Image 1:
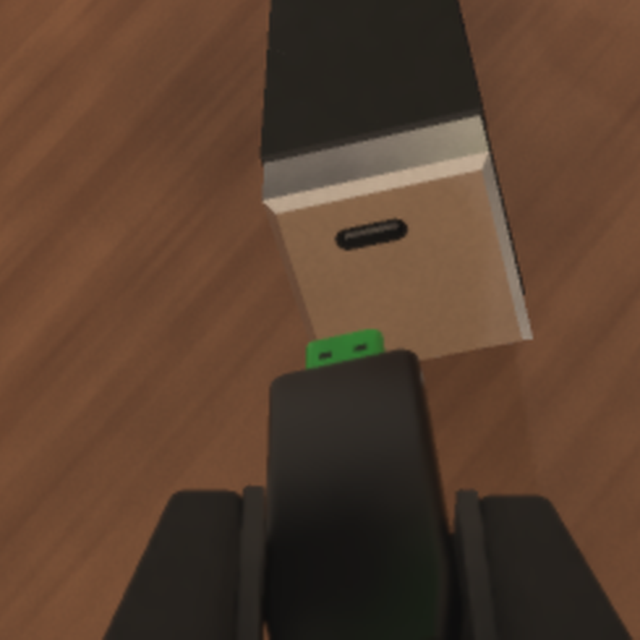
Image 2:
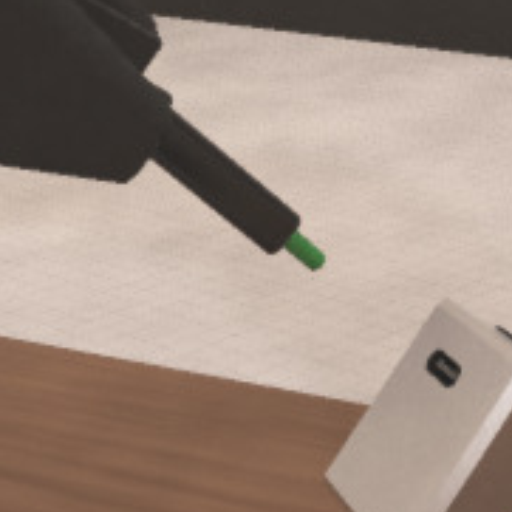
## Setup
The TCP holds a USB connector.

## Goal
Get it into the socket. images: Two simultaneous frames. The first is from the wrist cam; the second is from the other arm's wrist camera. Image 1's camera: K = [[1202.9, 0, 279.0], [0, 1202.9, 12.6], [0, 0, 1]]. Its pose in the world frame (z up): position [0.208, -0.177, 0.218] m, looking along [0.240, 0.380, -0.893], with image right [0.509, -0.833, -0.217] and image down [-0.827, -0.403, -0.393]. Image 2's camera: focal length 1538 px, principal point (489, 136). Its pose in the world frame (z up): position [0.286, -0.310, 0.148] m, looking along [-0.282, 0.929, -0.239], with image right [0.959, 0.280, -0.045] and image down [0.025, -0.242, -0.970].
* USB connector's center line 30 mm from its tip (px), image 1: (359, 555)
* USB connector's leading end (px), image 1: (344, 343)
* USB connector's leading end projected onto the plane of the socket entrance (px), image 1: (339, 220)
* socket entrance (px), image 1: (371, 234)
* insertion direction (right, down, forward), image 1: [0.02, -0.43, 0.90]
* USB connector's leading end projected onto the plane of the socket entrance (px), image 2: (446, 339)

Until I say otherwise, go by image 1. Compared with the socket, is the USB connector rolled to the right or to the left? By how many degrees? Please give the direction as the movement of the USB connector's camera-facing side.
right, 0.6°

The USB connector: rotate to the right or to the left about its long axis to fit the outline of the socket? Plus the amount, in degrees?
left, 0.6°
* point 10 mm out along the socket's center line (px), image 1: (375, 287)
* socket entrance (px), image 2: (443, 368)
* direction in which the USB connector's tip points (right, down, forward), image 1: [0.01, -0.31, 0.95]

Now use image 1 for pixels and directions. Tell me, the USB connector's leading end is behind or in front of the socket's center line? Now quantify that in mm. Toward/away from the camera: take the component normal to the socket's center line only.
in front, 2 mm
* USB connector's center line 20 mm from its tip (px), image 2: (190, 156)

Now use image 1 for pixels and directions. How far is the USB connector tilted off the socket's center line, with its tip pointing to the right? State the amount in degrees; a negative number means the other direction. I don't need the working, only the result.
-1.2
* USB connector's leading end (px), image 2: (311, 256)

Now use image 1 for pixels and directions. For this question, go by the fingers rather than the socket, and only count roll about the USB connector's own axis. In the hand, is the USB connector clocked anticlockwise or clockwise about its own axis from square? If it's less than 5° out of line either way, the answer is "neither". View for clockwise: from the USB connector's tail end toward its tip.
anticlockwise

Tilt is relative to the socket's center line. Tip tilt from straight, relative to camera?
7.6° away from the camera.

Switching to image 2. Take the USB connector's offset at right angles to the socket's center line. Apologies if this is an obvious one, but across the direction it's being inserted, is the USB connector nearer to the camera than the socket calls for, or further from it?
further

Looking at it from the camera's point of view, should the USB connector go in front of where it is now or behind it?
front
